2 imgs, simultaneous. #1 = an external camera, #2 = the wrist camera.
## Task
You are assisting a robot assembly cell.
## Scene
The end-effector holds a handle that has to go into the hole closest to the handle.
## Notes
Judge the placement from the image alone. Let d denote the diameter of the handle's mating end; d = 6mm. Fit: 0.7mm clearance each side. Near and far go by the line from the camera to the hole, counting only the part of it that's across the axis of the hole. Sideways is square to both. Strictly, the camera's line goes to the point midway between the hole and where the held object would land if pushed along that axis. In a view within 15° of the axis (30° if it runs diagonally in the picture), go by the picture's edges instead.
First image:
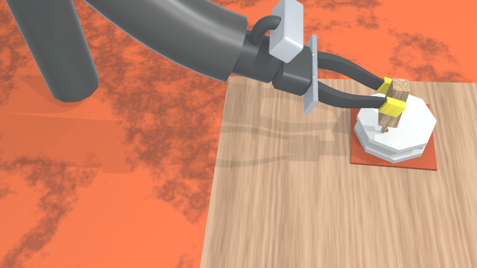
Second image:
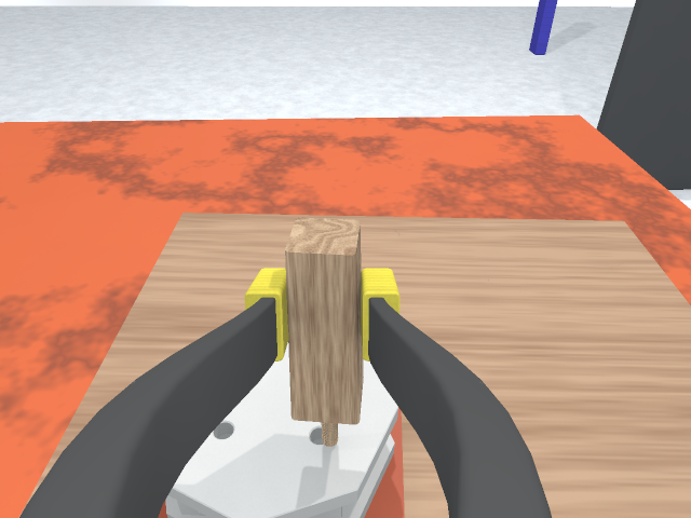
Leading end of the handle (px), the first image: (383, 131)
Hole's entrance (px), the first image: (385, 129)
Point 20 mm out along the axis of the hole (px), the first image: (388, 120)
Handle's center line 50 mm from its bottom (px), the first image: (392, 106)
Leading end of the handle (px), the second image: (330, 440)
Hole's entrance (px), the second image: (319, 435)
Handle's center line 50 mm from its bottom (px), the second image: (327, 338)
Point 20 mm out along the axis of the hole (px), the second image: (318, 400)
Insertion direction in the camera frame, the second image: [-0.01, 0.81, 0.59]
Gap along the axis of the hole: 2 mm
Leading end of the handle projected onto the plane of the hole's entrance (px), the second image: (330, 443)
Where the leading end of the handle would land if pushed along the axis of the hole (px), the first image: (382, 132)
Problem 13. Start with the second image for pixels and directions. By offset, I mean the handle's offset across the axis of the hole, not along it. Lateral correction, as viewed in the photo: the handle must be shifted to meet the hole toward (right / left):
Left
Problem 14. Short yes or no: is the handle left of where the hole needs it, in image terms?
No
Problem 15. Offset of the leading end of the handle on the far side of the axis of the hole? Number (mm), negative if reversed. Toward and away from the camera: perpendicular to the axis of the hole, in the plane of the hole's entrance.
-4
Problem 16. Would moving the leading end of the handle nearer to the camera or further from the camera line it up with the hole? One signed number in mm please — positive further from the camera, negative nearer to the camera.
4
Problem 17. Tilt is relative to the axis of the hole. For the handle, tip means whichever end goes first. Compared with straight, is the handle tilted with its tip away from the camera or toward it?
It's tilted with its tip toward the camera.
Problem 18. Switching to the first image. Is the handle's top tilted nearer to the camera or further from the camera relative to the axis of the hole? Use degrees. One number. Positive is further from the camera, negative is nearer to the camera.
1
